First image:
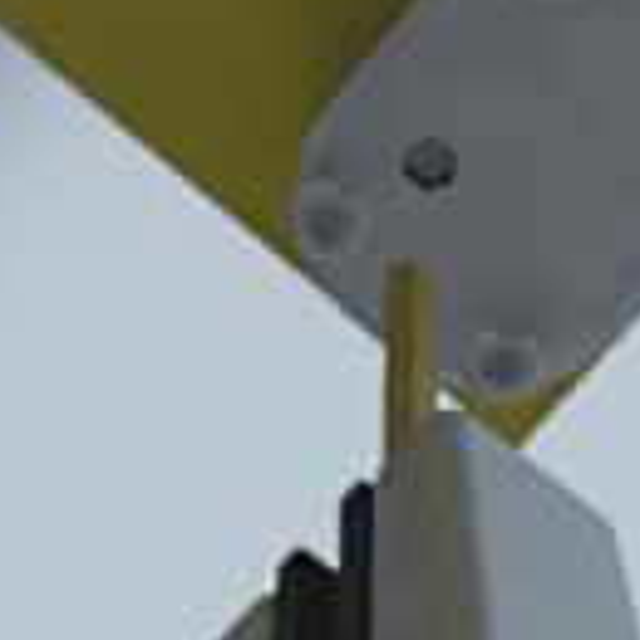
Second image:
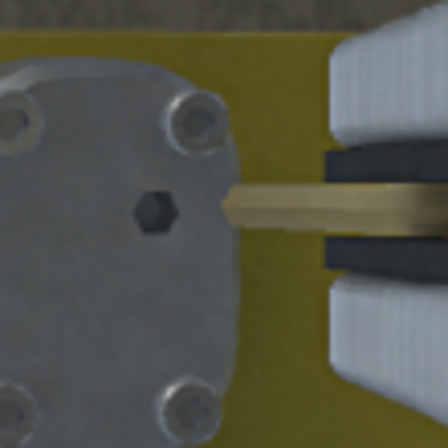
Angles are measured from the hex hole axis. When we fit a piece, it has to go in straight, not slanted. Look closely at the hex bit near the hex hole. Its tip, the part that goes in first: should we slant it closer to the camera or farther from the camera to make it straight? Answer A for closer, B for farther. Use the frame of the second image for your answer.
A
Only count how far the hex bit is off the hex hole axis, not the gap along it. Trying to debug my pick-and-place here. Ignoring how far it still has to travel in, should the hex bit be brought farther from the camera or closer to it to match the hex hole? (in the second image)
Farther
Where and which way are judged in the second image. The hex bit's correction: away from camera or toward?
Away from the camera.
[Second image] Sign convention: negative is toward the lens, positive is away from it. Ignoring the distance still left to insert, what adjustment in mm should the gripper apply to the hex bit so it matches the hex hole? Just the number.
2
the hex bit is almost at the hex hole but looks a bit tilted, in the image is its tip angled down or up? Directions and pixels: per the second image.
its tip is angled down.
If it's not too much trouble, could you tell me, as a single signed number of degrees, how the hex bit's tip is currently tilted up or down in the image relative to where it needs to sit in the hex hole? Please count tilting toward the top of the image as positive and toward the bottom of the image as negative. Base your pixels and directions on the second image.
-3°
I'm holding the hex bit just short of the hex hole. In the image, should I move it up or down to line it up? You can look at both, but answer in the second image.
down
